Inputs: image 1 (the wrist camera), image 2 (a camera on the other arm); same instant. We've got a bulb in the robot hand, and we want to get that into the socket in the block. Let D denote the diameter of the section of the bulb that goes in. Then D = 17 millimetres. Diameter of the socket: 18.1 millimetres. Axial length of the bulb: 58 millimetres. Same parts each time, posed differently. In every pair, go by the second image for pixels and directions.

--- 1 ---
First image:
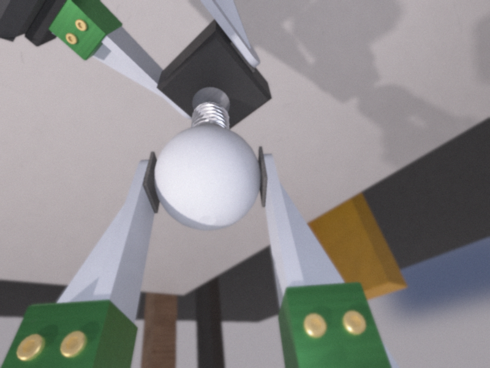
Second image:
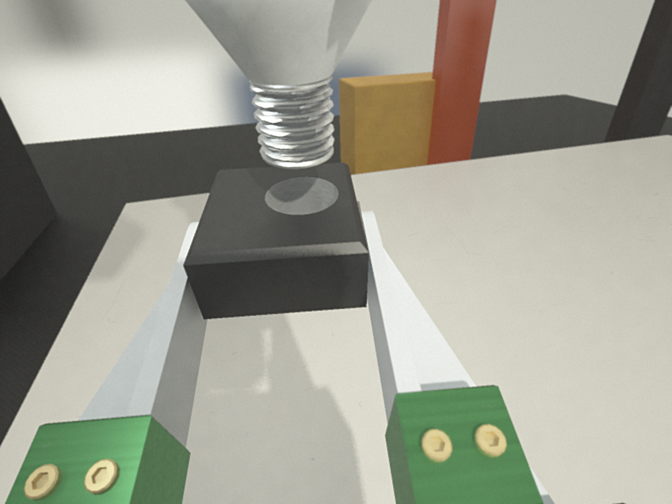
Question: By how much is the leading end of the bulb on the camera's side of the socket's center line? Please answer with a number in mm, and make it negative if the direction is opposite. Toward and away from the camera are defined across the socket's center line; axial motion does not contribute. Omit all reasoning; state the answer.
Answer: 0.0

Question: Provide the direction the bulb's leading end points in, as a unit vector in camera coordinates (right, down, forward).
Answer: [0.03, 0.77, 0.63]

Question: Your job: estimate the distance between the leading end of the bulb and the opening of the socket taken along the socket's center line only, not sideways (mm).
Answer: 10.7 mm

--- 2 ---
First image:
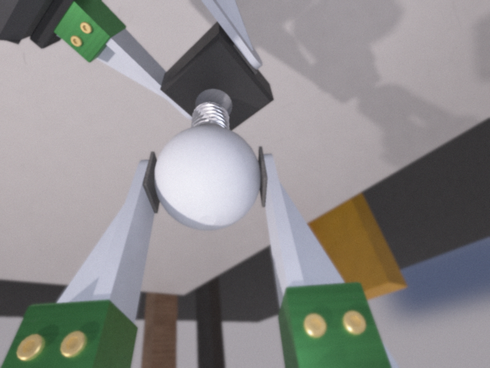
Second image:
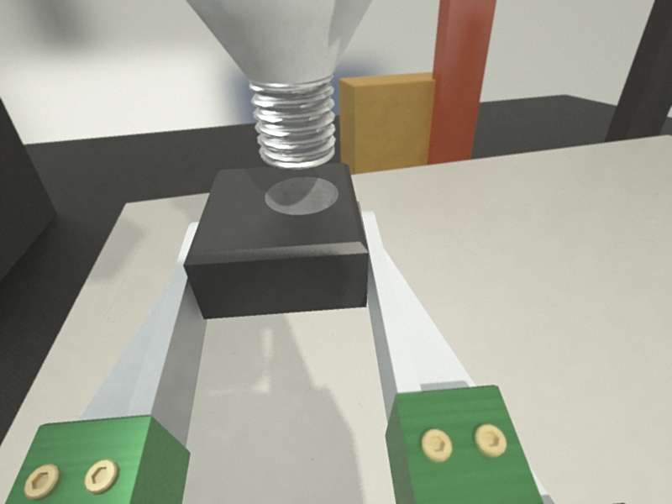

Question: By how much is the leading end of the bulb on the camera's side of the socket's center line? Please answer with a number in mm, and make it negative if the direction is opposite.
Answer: 1.7

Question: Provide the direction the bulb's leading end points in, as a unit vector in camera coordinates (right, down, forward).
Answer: [0.03, 0.77, 0.63]

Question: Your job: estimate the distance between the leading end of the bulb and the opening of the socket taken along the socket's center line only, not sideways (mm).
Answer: 11.3 mm

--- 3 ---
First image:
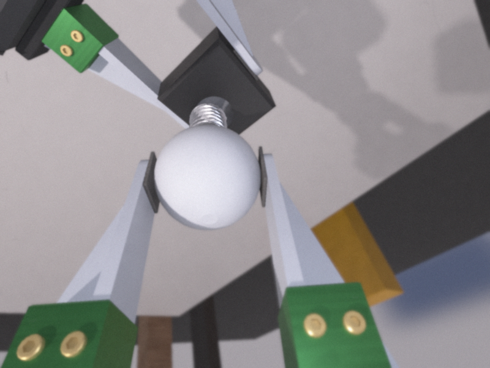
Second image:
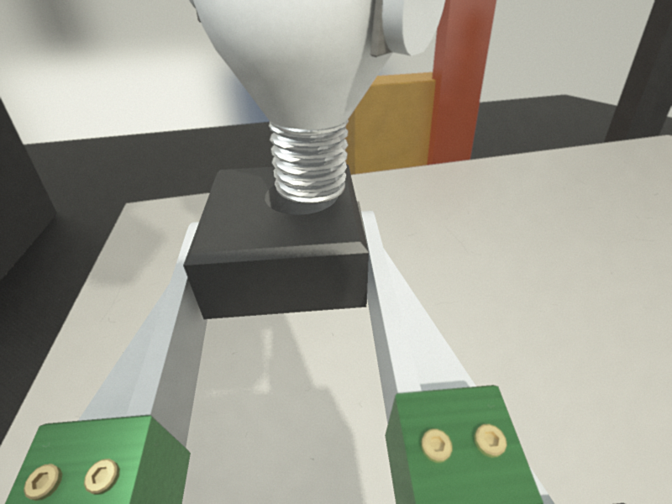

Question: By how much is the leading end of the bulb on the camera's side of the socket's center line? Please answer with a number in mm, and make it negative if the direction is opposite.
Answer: 1.8

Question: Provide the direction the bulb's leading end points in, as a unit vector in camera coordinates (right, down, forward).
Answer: [-0.02, 0.78, 0.63]

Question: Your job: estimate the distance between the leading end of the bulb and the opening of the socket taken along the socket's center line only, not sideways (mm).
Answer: 2.9 mm

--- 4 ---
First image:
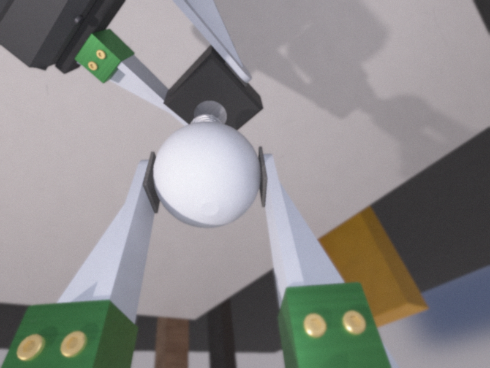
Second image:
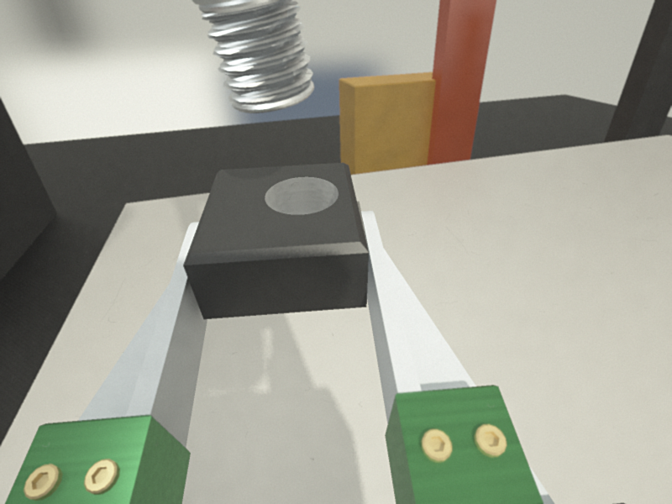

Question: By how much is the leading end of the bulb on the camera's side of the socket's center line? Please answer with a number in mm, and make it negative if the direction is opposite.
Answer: 4.3

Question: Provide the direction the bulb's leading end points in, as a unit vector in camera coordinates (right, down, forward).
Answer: [0.15, 0.73, 0.66]

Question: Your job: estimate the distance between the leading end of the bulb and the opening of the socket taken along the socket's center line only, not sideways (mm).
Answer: 24.7 mm
